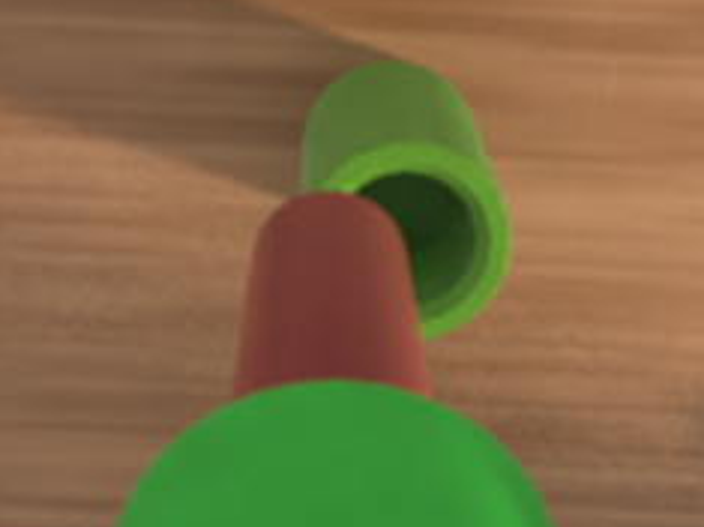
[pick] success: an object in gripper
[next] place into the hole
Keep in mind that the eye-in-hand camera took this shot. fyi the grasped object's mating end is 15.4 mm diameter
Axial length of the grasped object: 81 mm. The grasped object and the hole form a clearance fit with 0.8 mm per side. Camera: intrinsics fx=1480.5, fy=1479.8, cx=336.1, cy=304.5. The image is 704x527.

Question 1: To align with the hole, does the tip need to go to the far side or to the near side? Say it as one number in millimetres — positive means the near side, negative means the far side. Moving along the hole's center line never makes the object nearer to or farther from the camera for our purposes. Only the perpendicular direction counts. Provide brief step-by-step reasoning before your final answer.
Tip at (328, 265), hole at (404, 244)
Gap along the axis ≈ 26.7 mm
Pushed straight in, it lands at (328, 186)
Its miss has a component of 64.6 px to the near side
Scale that way ≈ 8.16 px/mm
Offset = 64.6 / 8.16 = 7.9 mm
Answer: -7.9

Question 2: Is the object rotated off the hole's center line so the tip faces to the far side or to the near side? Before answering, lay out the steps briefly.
If it were straight, the object would be seen about 20° from end-on
It's seen about 18° from end-on
Its tail end leans 20 - 18 = 2° to the near side, so its tip points to the far side
Answer: far side
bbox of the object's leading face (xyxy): [250, 190, 406, 337]
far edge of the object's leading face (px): (335, 337)
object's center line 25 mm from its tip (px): (330, 359)
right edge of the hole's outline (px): (477, 238)
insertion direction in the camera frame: [-0.01, -0.37, 0.93]
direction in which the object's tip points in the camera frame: [-0.01, -0.34, 0.94]
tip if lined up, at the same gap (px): (418, 331)
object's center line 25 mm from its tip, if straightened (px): (329, 367)
